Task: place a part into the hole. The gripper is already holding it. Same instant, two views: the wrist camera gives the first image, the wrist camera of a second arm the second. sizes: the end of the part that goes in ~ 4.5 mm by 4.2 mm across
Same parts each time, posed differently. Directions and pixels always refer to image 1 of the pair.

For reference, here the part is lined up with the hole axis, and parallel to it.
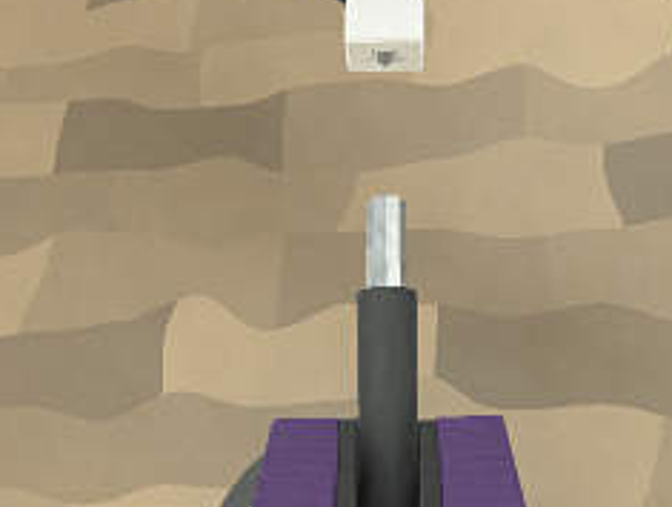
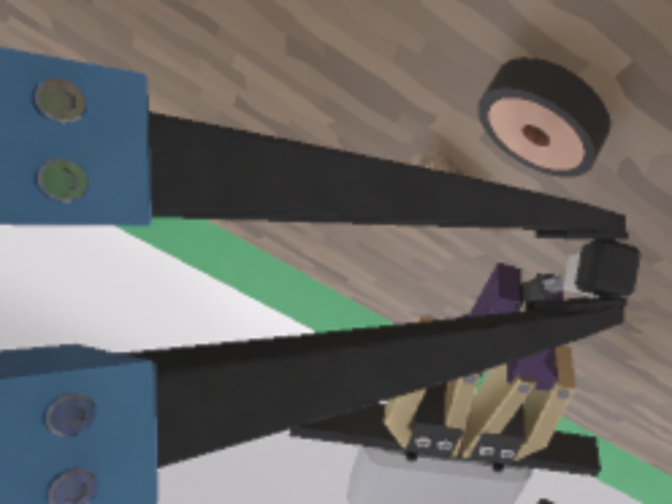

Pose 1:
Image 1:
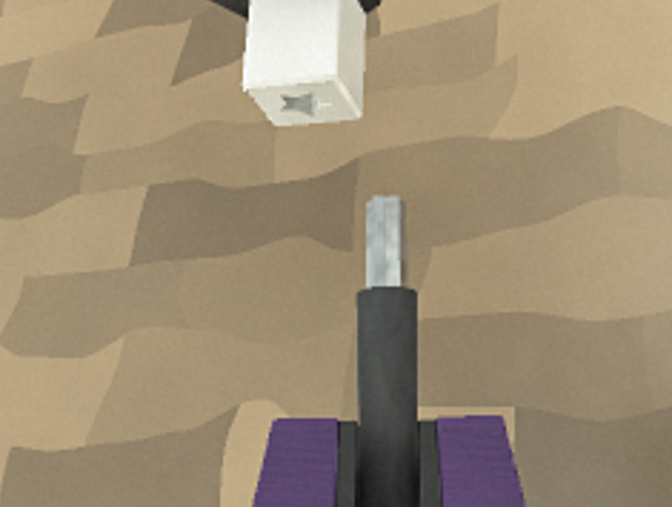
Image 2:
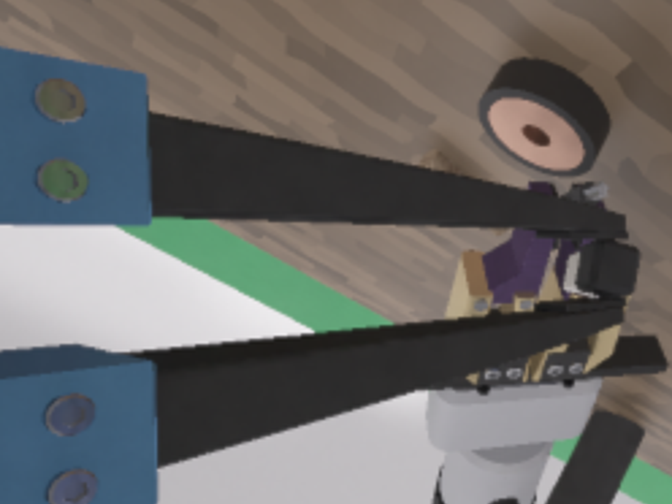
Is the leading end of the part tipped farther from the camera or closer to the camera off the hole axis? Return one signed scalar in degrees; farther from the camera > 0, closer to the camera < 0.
-3.4

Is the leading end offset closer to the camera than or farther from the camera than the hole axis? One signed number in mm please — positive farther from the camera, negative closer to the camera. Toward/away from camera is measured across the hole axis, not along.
24
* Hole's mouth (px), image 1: [303, 104]
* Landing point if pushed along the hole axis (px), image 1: [386, 197]

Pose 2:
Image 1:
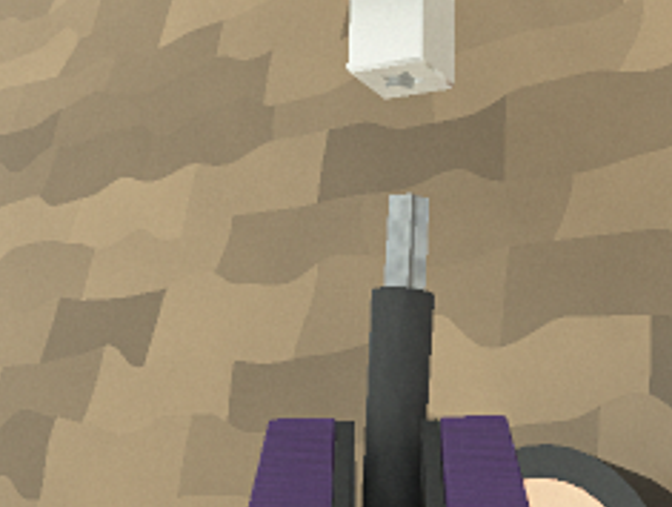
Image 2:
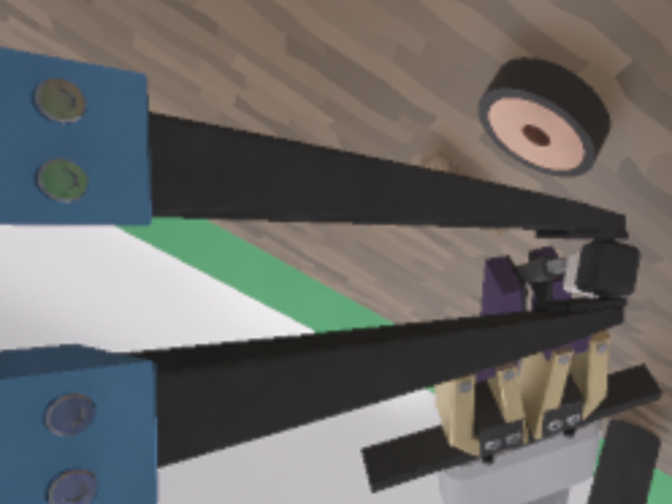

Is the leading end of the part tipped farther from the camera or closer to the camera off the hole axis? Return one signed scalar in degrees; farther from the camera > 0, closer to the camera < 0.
-1.7

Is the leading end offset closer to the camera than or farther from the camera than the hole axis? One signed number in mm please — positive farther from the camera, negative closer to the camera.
5
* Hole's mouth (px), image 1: [402, 80]
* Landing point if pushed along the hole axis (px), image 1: [409, 96]

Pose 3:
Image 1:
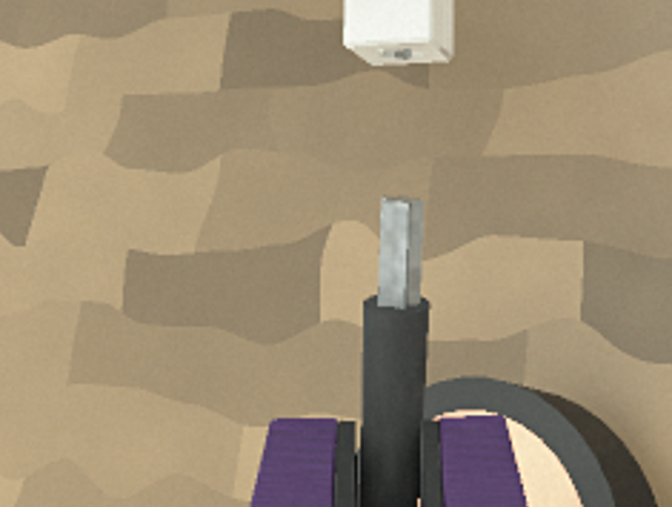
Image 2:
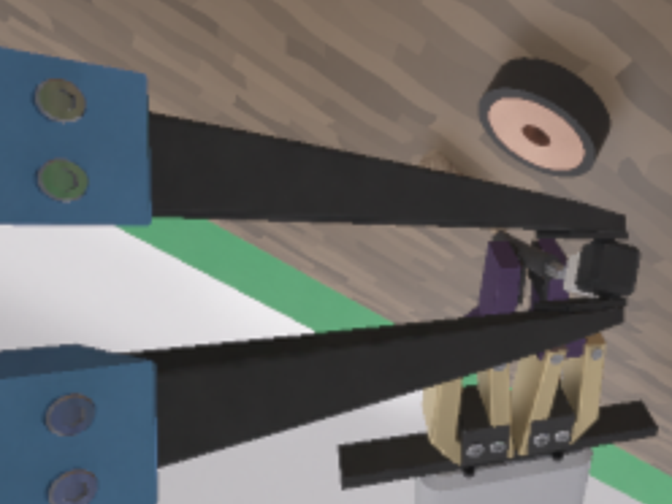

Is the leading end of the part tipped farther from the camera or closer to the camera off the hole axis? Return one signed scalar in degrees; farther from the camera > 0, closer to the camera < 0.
-17.6

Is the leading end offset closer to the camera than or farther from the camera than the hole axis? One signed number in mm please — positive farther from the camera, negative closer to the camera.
2
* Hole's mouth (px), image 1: [399, 54]
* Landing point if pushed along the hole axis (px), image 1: [401, 58]

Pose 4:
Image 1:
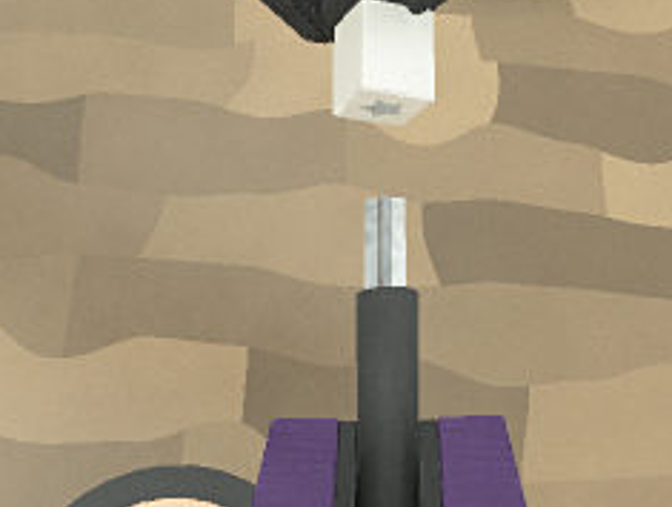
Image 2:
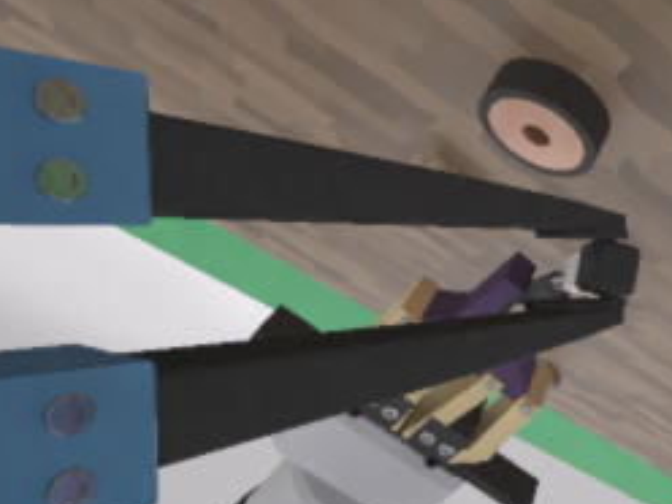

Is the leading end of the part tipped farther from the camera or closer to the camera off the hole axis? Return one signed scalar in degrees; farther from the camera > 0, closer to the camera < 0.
-0.3

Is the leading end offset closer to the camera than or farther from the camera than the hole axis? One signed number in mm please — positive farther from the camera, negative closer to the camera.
0
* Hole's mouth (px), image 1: [383, 108]
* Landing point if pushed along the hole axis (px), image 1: [385, 109]

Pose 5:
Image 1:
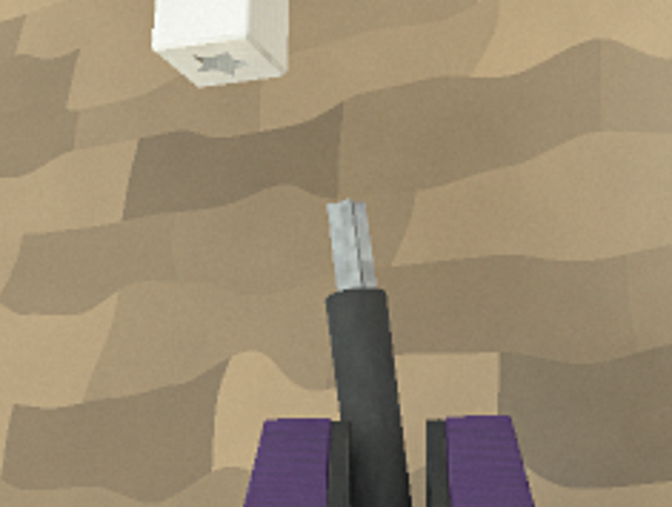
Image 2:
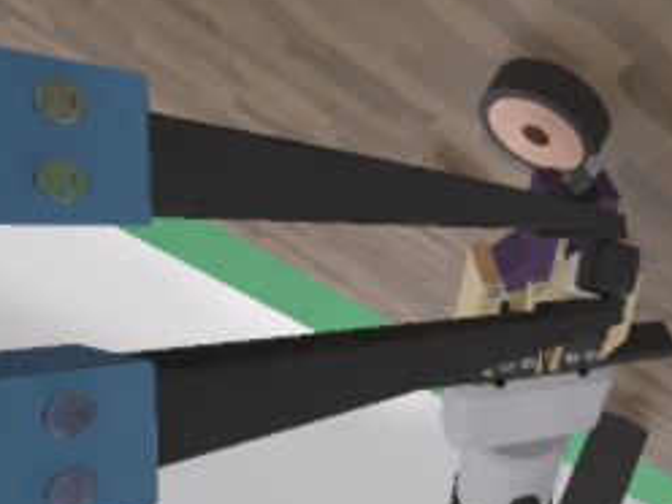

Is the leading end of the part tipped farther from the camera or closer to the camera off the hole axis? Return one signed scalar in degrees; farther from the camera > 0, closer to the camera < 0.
2.5

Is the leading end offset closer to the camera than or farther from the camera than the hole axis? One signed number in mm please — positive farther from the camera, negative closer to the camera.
32
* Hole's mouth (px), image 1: [220, 63]
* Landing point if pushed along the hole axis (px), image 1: [344, 177]
